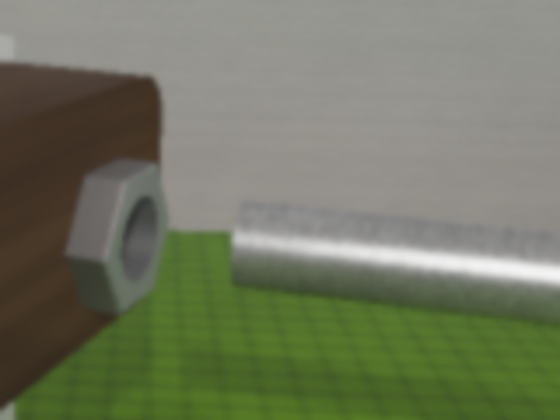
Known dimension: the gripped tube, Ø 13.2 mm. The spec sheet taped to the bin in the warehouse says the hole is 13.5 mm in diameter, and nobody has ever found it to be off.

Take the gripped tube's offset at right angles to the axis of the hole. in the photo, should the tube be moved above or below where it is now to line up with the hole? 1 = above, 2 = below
2
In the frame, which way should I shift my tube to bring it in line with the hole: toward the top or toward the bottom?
bottom
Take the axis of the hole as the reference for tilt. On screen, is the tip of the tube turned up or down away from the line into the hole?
down
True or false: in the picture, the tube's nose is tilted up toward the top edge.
False
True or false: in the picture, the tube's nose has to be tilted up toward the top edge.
True
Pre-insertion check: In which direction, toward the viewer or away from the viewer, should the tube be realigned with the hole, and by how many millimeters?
Toward the viewer, 5.9 mm
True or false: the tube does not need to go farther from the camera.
True
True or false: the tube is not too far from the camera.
False
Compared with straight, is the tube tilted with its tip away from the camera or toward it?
It's tilted with its tip toward the camera.
